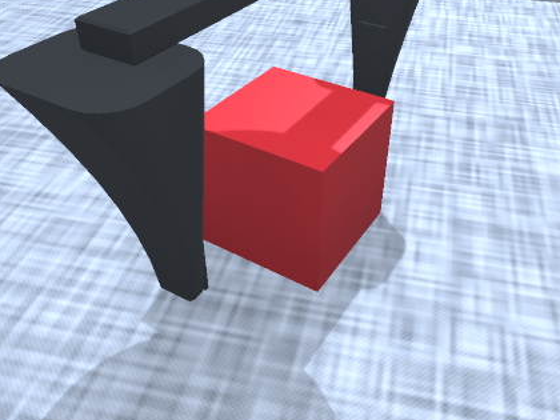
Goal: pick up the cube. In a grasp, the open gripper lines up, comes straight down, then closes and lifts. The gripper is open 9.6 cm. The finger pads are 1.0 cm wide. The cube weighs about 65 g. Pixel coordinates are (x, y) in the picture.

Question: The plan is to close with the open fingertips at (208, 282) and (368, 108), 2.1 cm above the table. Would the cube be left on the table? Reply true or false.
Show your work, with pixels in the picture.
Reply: Way in: clear.
The fingers overlap it by 2.0 cm from their tips.
Width at the pads: 4.1 cm
Once gripped, the pads press on it head-on.
Weight: about 65 g
Center of mass: (294, 172), 0.4 cm horizontally from the middle of where it's gripped
The pads can hold that.
Answer: false
